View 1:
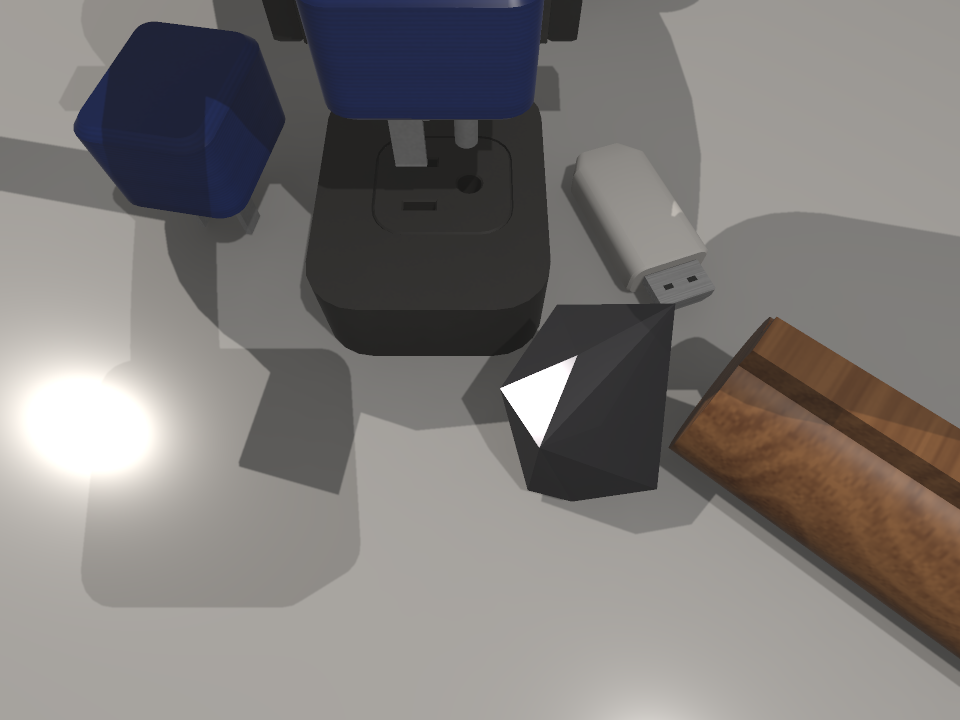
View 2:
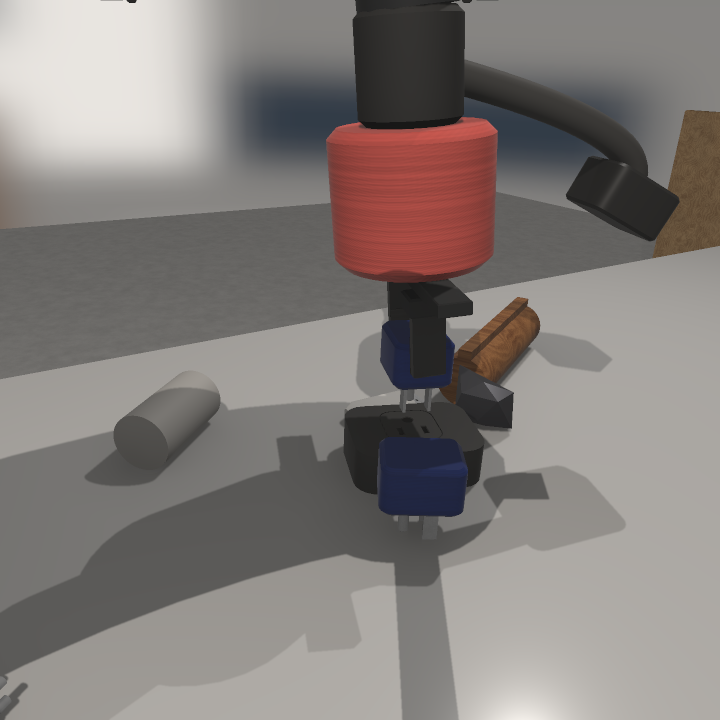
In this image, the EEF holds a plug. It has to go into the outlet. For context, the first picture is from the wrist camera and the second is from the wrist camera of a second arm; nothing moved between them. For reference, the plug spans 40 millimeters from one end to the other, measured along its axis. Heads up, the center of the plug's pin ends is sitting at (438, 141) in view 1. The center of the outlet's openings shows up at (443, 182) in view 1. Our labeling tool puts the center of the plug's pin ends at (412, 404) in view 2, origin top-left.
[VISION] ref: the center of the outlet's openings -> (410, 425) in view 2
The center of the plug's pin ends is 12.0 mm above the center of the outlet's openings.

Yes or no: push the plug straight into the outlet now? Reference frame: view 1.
Yes. It's lined up and straight, so guide it straight in.
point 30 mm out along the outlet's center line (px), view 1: (433, 63)
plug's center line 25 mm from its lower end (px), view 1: (428, 26)
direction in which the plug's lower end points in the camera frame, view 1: [0.00, 0.44, 0.90]
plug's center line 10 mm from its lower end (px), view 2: (413, 386)
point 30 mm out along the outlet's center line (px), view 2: (414, 371)
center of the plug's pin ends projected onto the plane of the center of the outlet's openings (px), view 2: (410, 425)
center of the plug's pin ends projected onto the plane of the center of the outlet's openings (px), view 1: (441, 182)

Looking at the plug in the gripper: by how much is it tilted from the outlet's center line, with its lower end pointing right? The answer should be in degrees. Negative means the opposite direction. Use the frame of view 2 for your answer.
0.1
